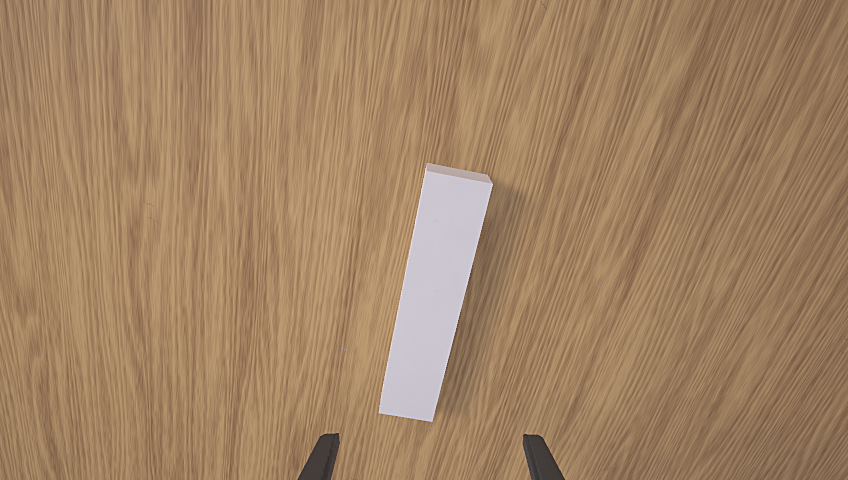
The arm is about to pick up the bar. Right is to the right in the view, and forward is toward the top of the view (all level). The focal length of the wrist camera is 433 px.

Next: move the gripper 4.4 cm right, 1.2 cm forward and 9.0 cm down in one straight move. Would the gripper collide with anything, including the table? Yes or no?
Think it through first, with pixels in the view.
Path of the gripper's tip: [430, 438] to [510, 292]
Height above the table: 8.5 cm to -0.5 cm
After 7.4 cm, a finger hits the bar at [426, 324].
Answer: Yes
